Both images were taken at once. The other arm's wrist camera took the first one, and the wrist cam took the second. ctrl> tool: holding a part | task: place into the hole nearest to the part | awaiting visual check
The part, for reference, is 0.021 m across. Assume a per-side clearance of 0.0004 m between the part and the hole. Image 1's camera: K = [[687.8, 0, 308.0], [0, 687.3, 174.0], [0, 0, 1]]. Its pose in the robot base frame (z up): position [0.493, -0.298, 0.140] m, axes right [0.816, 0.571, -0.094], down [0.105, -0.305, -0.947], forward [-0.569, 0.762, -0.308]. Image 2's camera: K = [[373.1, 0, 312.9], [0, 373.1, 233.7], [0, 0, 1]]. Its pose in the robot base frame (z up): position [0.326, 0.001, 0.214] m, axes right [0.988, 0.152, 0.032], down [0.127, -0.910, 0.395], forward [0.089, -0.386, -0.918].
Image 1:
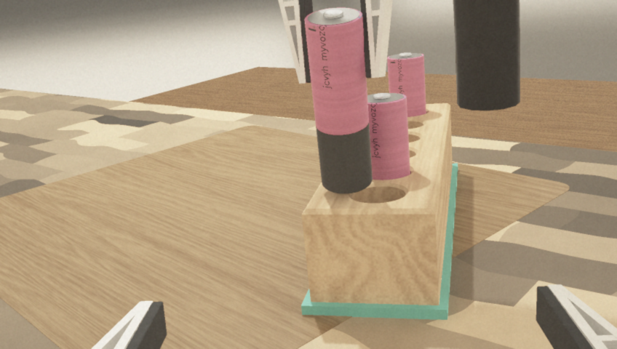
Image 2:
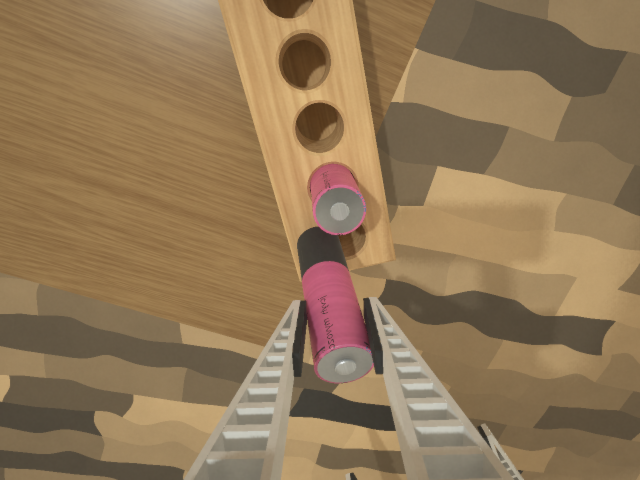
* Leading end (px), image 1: (347, 180)
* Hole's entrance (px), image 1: (378, 192)
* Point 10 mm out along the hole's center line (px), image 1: (376, 169)
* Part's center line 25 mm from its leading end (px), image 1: (342, 126)
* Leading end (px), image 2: (318, 243)
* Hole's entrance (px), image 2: (344, 238)
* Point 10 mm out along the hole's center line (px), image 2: (346, 247)
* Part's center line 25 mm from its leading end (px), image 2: (325, 277)
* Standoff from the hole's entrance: 4.3 mm
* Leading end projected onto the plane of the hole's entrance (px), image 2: (317, 240)
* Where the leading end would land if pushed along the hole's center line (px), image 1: (347, 190)
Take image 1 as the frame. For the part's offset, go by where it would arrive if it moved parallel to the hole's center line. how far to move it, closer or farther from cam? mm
closer, 4.9 mm
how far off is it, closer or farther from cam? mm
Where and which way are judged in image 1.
farther, 4.9 mm
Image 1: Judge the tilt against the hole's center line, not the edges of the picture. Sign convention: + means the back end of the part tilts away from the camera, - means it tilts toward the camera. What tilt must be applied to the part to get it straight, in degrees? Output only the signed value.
+12
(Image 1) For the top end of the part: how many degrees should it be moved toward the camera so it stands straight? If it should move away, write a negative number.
-12°
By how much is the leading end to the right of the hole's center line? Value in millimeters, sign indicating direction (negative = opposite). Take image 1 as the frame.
-12.4
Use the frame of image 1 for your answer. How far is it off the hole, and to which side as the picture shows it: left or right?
12.4 mm to the left
